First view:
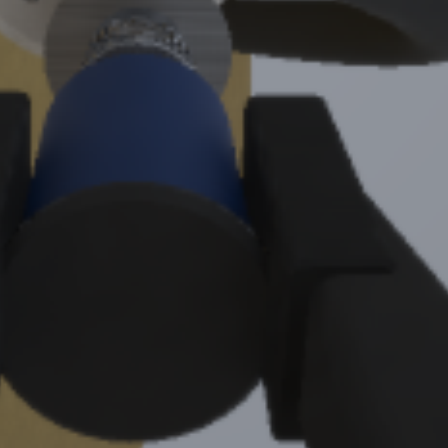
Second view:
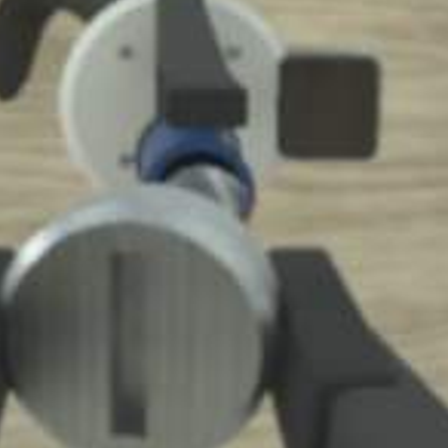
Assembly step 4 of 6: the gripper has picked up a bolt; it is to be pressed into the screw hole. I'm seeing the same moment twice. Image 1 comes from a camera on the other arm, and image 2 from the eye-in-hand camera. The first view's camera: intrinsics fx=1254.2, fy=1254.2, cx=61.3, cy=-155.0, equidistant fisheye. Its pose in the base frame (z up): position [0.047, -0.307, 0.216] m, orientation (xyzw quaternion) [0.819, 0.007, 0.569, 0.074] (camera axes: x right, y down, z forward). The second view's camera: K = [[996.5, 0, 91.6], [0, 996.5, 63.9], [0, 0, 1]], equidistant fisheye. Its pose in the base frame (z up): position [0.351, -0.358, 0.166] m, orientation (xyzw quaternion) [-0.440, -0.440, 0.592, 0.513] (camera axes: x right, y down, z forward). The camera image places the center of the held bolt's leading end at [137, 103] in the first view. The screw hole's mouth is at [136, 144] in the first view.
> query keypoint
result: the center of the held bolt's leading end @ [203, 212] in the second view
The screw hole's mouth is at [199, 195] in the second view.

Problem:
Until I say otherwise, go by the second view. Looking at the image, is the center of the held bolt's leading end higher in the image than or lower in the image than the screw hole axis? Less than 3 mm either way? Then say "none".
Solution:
none
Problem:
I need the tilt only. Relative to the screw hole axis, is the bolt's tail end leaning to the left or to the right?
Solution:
left
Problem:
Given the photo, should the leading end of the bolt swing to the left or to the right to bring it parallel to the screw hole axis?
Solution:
left
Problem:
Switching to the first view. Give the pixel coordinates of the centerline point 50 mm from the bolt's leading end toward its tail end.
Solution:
[137, 57]
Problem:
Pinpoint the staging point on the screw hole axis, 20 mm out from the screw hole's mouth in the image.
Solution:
[137, 86]
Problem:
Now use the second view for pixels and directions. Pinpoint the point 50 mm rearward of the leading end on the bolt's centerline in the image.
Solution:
[153, 304]
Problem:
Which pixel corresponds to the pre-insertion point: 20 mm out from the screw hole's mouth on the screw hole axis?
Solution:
[206, 221]
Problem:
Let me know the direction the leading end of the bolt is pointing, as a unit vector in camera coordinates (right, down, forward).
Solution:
[0.23, -0.07, 0.97]
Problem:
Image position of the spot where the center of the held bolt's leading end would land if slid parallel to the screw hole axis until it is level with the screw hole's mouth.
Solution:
[199, 195]
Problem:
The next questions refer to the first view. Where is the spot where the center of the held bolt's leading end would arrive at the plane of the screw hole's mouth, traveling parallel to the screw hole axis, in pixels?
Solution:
[137, 144]
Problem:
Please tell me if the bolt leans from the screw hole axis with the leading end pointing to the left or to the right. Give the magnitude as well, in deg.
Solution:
0°
